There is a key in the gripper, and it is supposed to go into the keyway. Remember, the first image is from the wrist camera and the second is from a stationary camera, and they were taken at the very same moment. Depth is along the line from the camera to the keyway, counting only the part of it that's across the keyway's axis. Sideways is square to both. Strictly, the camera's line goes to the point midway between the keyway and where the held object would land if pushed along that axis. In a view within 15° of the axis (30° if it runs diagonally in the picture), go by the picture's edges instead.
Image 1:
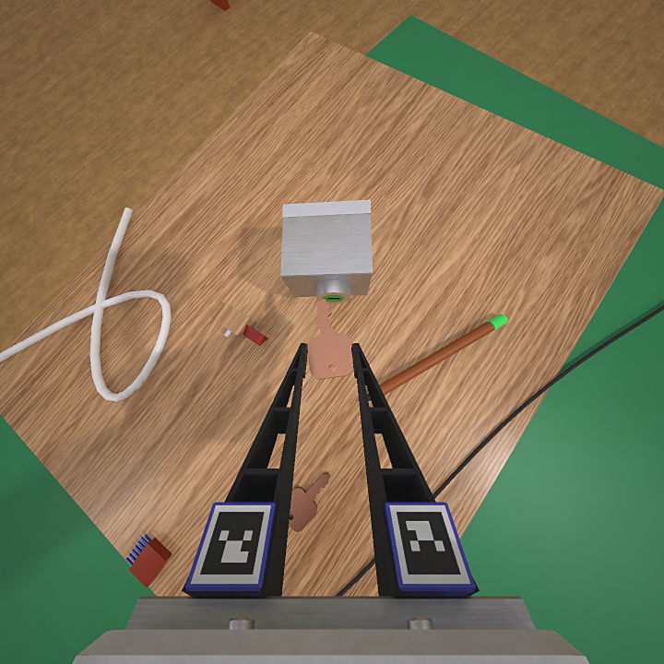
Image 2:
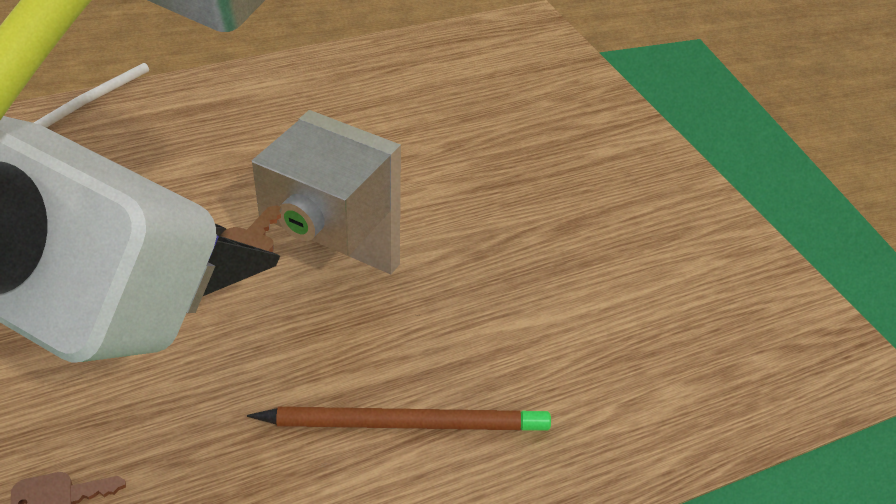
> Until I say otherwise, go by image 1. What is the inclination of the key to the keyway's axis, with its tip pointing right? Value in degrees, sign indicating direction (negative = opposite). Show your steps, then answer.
Tip at (323, 300)
30 mm back along its center line: (329, 346)
If it were straight, that would be at (322, 347)
The difference has a component of 6.2 px right
At about 1.68 px/mm, that's 6.2 / 1.68 = 3.7 mm
Its back end leans asin(3.7 / 30) = 7° that way, so its tip points left
So: -7
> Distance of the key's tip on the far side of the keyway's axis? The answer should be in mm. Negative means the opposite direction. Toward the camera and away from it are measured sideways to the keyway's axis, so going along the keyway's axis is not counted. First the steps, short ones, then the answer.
Image 1: tip at (323, 300), keyway at (333, 298)
Image 2: tip at (279, 208), keyway at (296, 222)
Let g be the gap along the axis, d the offset away from image 1's camera, and s the offset to the right in image 1
s ≈ -6.6 mm
In image 1 it looks 1.0 mm out along the axis: 0.94 g + 0.33 d + 0.01 s = 1.0
In image 2 it looks -10.6 mm across the axis (down is positive): 0.51 d + 0.86 s = -10.6
Solving: g = 4.5 mm, d = -9.7 mm
So: -9.7
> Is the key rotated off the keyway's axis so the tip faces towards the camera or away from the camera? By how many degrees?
away, 6 deg
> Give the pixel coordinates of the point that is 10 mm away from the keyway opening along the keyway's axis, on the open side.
(333, 312)
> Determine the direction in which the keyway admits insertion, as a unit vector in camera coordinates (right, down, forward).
[0.00, -0.98, 0.21]
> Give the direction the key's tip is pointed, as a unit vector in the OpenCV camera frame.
[-0.12, -0.95, 0.30]
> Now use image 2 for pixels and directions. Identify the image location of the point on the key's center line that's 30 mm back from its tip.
(246, 243)
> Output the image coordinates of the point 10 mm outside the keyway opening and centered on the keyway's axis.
(283, 234)
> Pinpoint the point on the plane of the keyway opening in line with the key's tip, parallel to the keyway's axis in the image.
(284, 202)
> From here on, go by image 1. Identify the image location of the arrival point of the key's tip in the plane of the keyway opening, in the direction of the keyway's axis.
(323, 293)
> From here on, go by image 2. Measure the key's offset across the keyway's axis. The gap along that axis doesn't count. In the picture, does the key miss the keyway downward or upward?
It misses upward in the picture.
